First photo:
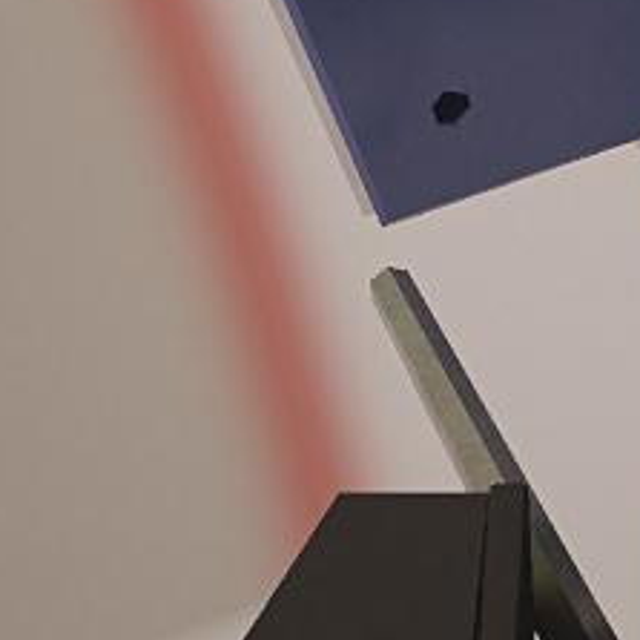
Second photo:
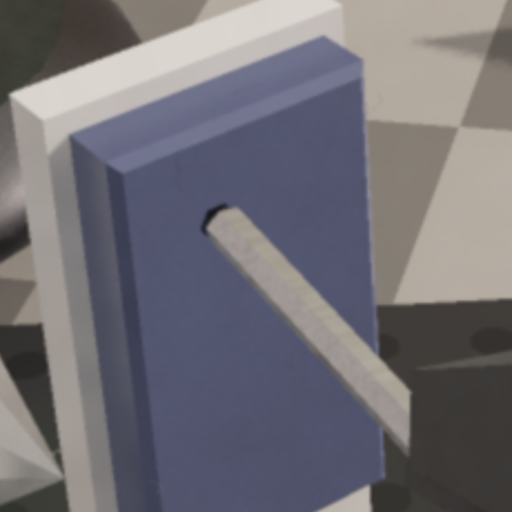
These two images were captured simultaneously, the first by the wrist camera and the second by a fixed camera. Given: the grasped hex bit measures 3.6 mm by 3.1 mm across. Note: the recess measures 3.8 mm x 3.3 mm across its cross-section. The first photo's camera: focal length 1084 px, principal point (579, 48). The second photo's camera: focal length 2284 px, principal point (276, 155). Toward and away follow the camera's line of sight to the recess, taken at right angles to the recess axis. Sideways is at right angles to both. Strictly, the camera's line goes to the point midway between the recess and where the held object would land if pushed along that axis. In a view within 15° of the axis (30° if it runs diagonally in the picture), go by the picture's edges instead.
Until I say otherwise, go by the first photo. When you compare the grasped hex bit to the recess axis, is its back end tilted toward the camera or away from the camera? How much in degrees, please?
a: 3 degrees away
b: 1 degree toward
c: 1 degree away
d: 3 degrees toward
d
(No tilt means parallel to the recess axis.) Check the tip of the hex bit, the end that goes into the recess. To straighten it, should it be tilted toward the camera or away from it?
Toward the camera
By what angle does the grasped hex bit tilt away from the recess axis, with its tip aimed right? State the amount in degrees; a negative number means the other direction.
-13
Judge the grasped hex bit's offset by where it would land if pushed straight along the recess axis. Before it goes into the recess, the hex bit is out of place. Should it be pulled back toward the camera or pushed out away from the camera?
Pulled back
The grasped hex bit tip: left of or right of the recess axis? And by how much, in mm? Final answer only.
left, 7.3 mm
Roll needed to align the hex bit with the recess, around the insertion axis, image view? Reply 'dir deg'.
ccw 14
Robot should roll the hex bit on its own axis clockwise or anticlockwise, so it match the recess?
anticlockwise
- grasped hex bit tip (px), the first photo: (389, 284)
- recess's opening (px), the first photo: (452, 109)
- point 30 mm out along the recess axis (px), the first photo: (504, 336)
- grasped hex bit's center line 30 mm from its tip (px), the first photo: (536, 561)
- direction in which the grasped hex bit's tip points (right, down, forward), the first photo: [-0.42, -0.34, 0.84]
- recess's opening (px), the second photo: (217, 221)
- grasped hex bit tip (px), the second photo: (222, 222)
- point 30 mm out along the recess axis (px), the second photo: (421, 378)
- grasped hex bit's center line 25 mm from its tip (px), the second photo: (404, 418)
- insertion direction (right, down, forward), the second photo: [-0.56, -0.40, 0.72]
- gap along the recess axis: 12.0 mm
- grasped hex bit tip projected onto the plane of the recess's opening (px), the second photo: (146, 164)
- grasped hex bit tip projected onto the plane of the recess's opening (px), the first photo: (381, 200)
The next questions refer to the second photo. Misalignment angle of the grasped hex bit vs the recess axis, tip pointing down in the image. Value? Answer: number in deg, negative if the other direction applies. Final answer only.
-8
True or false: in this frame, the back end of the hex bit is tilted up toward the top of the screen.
False
